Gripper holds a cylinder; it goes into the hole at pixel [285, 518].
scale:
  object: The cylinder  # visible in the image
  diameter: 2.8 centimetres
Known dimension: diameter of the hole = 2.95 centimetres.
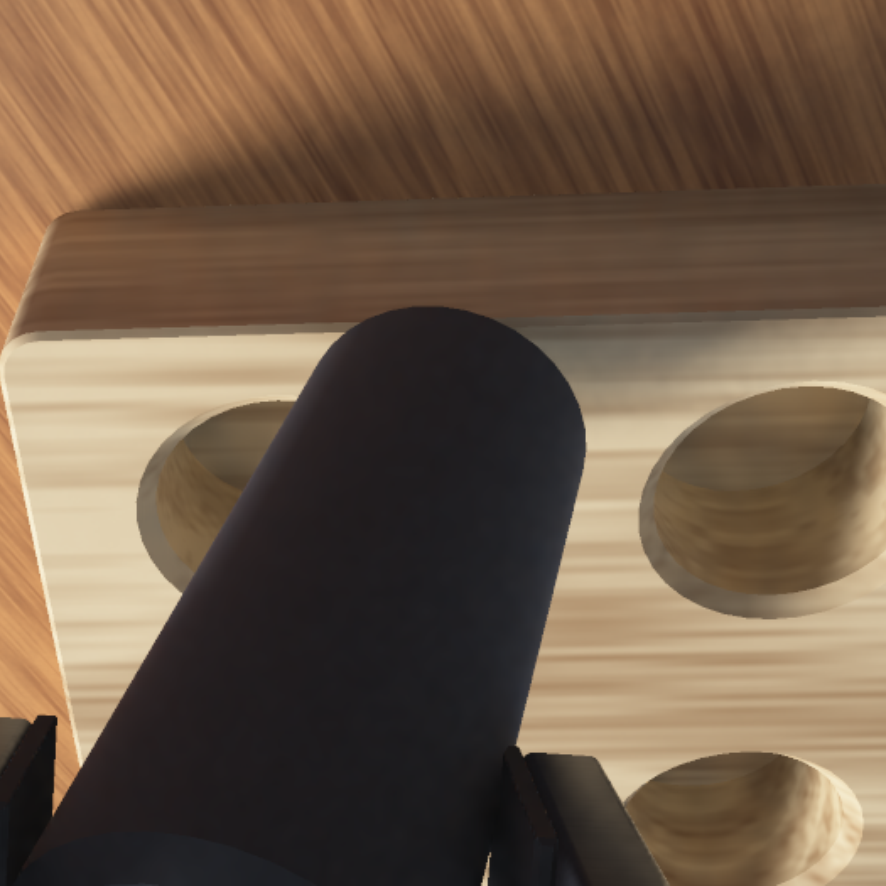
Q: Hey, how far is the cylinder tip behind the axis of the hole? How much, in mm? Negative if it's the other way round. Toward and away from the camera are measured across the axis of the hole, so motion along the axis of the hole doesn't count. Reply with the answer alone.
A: -19.6
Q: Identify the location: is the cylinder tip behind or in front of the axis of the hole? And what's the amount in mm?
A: in front, 19.6 mm
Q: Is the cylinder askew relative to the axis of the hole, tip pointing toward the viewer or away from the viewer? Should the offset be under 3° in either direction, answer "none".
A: away
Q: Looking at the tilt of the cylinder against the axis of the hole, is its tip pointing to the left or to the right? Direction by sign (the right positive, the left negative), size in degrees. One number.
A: 14.7
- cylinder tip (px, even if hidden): [446, 424]
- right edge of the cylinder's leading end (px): [567, 440]
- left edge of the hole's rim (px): [154, 518]
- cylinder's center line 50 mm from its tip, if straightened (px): [480, 829]
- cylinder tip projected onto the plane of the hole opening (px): [441, 372]
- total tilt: 15.2°
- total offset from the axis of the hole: 25.9 mm
